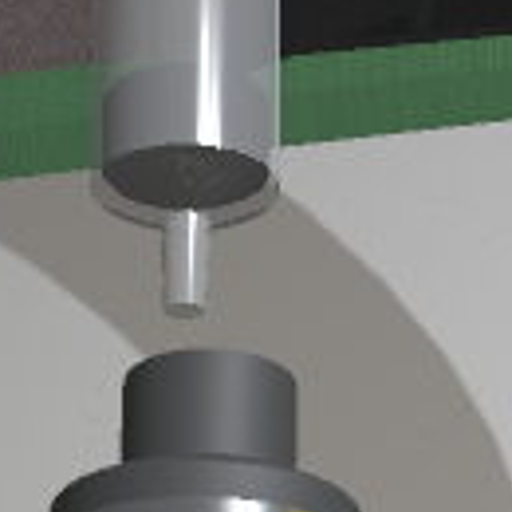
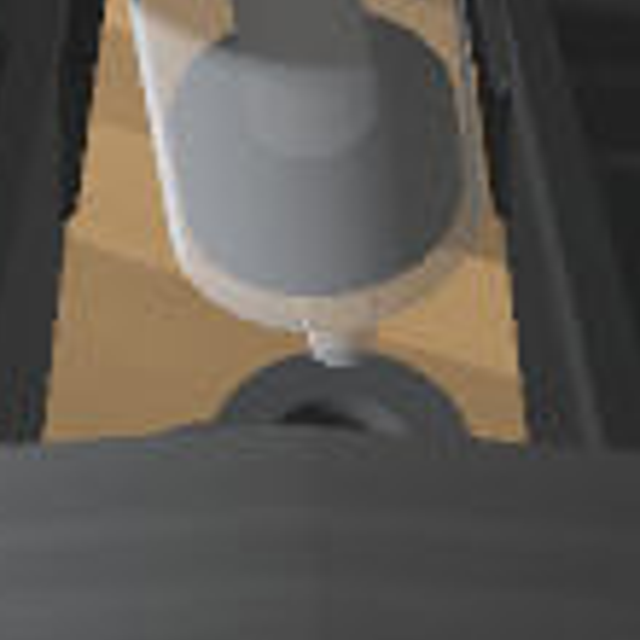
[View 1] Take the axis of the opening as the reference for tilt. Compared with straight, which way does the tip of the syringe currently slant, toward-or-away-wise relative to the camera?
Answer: Away from the camera
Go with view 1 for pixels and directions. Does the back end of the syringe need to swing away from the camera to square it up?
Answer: Yes
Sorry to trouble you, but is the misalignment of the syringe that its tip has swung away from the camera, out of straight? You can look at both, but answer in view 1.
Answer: Yes
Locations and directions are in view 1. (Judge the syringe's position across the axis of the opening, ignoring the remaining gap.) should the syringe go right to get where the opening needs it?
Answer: yes
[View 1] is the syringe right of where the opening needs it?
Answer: no
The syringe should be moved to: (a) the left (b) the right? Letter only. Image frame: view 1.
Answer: b
